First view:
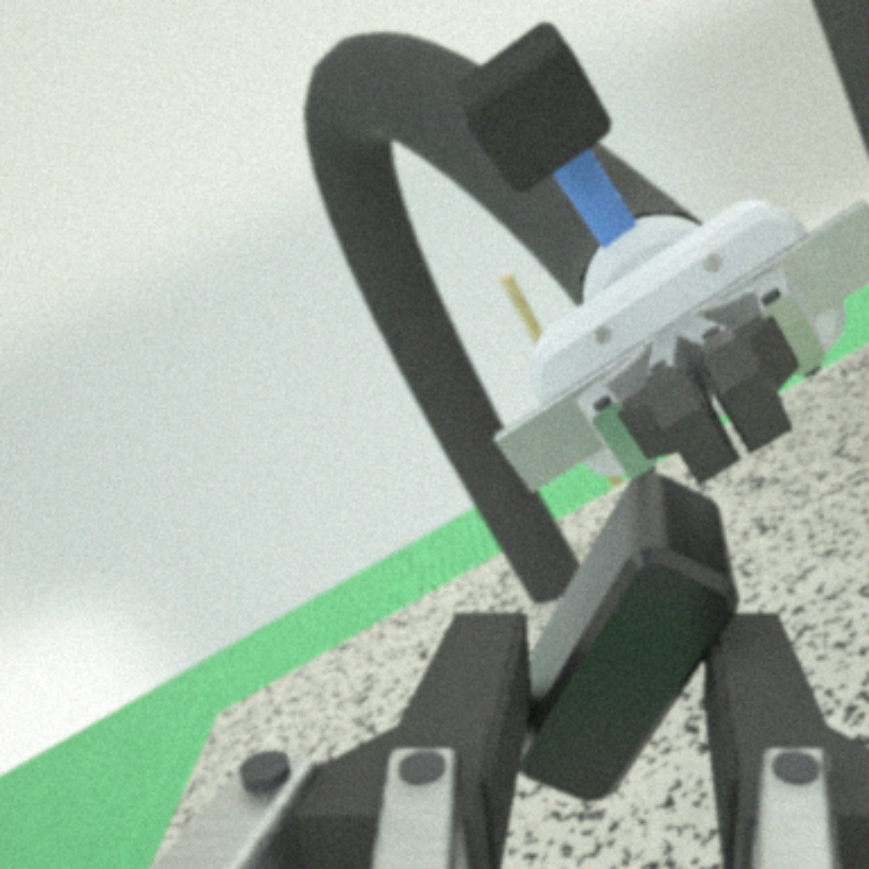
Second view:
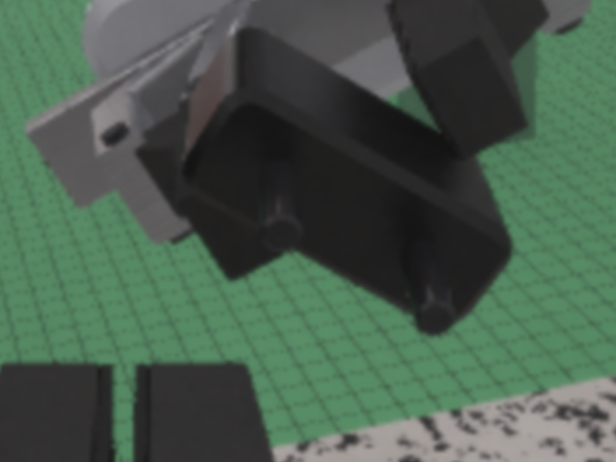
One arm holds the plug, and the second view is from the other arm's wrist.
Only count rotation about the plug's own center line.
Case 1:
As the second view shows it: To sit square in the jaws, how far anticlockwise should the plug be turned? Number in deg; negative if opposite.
-28
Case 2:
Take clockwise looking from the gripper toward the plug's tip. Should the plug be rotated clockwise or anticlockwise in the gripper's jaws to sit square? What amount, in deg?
28 degrees anticlockwise
